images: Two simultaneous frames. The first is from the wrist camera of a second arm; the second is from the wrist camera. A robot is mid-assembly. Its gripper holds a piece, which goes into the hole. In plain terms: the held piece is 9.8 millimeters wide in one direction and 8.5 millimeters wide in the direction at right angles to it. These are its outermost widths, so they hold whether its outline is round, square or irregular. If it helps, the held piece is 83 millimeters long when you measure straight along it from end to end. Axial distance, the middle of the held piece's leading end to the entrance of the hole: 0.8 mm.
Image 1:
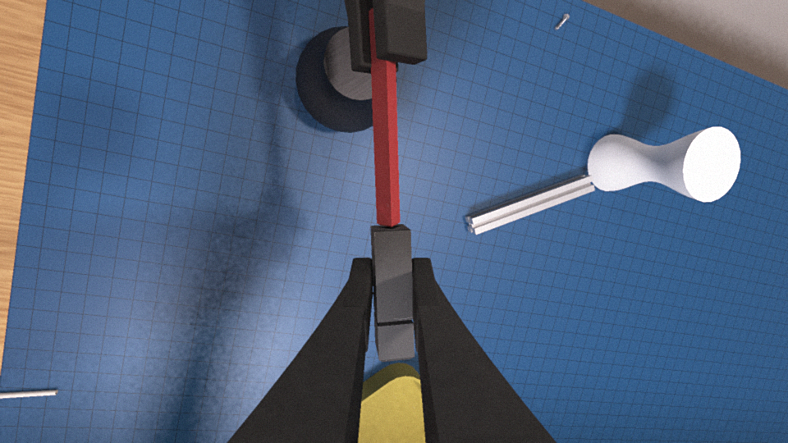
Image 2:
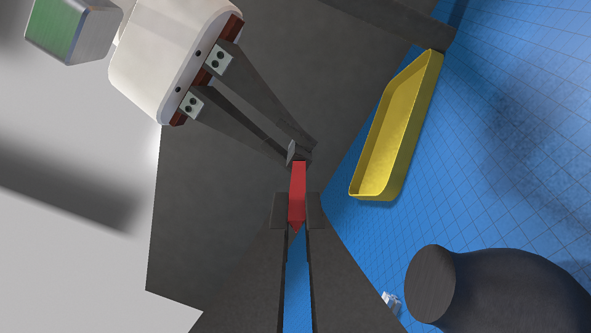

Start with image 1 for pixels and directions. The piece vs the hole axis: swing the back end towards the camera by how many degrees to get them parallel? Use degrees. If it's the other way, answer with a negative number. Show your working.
Tip at [389, 225]
50 mm back along its center line: [385, 97]
If it were straight, that would be at [385, 97]
The difference has a component of 0.6 px towards the camera
At about 0.53 px/mm, that's 0.6 / 0.53 = 1.1 mm
Its back end leans asin(1.1 / 50) = 1° that way, so its tip points away from the camera
So: -1

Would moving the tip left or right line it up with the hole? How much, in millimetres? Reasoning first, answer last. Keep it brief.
Tip at [389, 225], hole at [389, 227]
Gap along the axis ≈ 0.8 mm
Pushed straight in, it lands at [389, 227]
Its miss has a component of 0.2 px left
Scale that way ≈ 2.47 px/mm
Offset = 0.2 / 2.47 = 0.1 mm
So: 0.1 mm right

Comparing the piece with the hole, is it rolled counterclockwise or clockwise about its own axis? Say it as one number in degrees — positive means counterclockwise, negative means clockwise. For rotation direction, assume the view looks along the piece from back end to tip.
0
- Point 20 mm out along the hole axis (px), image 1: [388, 177]
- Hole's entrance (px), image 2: [299, 163]
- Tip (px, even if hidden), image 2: [299, 164]
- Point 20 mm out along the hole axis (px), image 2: [299, 174]
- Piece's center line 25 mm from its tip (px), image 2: [298, 177]
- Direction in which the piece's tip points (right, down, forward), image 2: [0.04, -0.36, 0.93]
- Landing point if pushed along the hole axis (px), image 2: [299, 163]
